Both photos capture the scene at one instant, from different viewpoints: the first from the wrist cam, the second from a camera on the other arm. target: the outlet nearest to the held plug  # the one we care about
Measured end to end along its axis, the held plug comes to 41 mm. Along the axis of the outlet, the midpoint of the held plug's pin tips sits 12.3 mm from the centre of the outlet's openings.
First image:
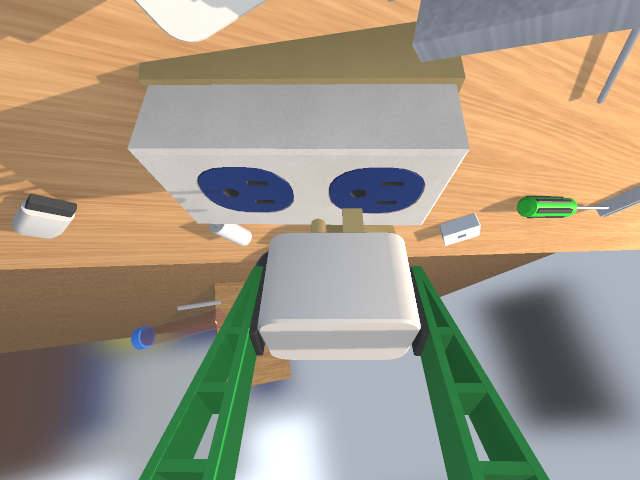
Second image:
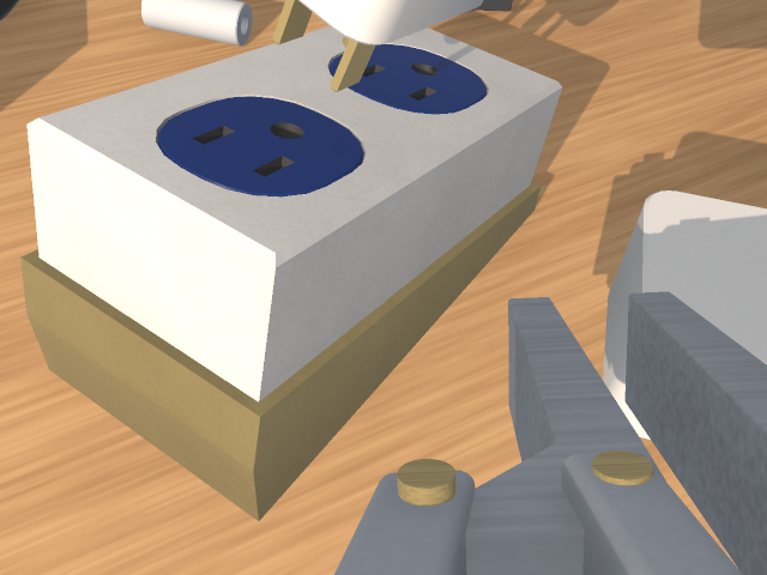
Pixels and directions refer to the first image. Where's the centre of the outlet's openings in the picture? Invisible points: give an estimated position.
(375, 193)

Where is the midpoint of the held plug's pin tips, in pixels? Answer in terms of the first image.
(335, 222)

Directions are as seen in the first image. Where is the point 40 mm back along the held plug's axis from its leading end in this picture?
(338, 340)

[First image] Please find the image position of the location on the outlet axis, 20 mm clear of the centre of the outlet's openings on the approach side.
(377, 245)

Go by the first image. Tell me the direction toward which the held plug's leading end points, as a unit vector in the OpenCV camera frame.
[0.01, -0.79, 0.62]

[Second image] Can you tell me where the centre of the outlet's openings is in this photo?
(264, 140)

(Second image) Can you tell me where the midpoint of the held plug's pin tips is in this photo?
(334, 55)

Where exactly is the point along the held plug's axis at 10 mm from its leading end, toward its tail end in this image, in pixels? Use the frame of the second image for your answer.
(355, 4)

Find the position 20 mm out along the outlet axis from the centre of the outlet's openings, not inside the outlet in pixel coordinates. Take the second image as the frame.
(276, 22)

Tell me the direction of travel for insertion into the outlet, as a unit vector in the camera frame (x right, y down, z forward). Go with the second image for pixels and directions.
[-0.19, 0.78, 0.59]

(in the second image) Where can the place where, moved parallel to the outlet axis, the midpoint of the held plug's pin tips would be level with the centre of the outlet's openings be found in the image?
(324, 121)

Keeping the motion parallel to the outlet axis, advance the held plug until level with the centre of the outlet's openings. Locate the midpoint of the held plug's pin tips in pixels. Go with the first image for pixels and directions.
(335, 190)

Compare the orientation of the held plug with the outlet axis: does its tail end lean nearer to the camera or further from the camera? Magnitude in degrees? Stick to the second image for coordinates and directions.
nearer, 10°

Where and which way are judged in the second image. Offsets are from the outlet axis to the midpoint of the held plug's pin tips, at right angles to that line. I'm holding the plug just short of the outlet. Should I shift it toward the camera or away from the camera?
I should shift it toward the camera.

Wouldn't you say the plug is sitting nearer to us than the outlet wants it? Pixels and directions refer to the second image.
No

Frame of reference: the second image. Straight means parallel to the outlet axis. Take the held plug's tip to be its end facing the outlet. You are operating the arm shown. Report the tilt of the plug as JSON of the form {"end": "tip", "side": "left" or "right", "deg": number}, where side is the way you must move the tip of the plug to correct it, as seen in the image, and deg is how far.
{"end": "tip", "side": "right", "deg": 12}

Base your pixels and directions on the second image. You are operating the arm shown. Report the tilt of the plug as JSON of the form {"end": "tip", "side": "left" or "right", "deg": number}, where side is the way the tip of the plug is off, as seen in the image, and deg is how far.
{"end": "tip", "side": "left", "deg": 12}

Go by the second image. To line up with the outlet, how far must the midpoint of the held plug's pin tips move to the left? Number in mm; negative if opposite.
9.6

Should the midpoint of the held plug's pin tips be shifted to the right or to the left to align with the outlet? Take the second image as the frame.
left

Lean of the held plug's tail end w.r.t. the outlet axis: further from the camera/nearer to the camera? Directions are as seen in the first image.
nearer

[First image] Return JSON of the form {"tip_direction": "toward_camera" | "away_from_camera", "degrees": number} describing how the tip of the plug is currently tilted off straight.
{"tip_direction": "away_from_camera", "degrees": 15}

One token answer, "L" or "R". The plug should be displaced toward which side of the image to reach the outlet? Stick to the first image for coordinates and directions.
R

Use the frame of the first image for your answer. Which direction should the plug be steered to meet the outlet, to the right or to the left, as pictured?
It should be steered to the right.
